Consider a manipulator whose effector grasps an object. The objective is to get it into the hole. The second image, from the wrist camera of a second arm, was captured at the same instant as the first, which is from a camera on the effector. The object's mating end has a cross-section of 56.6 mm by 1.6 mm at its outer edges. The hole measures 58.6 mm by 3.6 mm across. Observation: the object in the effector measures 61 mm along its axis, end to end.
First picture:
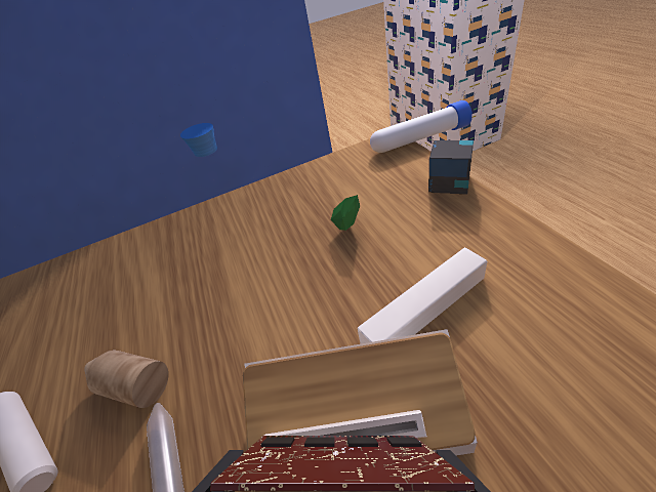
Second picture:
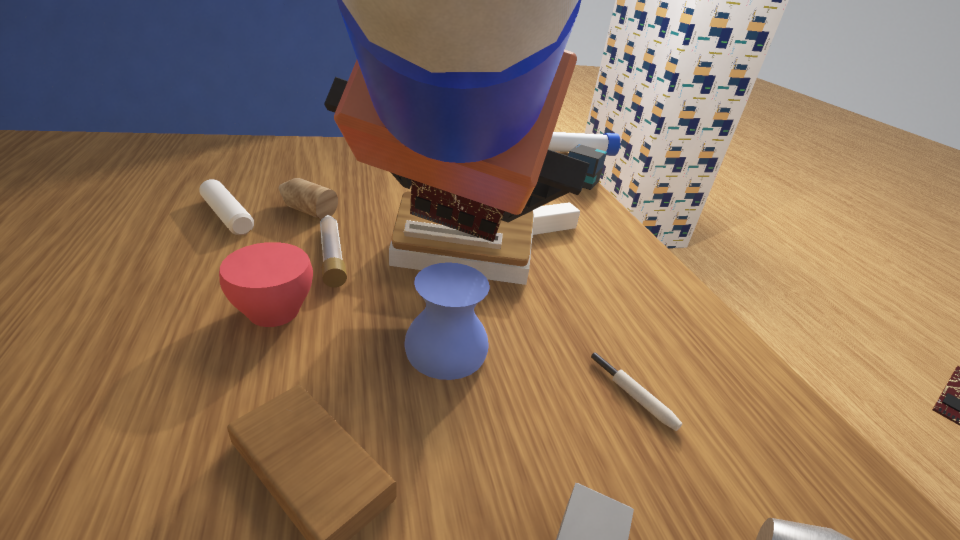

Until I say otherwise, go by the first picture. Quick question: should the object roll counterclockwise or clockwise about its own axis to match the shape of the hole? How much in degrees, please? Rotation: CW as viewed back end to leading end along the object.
Counterclockwise, 8.8°
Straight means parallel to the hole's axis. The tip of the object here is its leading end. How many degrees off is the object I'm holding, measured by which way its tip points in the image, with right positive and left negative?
-6.1°
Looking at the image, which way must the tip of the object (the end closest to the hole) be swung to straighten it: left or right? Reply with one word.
right
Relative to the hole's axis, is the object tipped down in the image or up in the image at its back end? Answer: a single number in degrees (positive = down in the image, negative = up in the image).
-1.0
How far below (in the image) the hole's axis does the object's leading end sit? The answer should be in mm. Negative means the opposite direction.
0
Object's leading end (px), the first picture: [338, 437]
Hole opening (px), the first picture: [342, 437]
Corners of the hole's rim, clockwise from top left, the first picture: [268, 443], [416, 420], [418, 430], [269, 453]
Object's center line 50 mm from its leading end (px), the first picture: [341, 473]
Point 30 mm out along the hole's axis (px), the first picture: [334, 455]
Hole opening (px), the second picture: [453, 232]
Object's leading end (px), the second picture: [452, 227]
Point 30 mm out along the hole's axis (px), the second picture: [453, 204]
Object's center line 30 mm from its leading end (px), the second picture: [457, 200]
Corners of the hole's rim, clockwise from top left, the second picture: [409, 223], [498, 236], [497, 240], [408, 228]
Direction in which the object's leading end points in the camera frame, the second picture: [-0.16, 0.45, 0.88]
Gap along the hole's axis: 4 mm
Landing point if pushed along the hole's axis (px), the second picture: [452, 231]
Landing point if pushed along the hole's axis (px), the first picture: [339, 435]
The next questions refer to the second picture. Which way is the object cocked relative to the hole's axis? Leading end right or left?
Left
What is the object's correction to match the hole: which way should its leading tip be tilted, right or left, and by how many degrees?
Right, 6.1 degrees
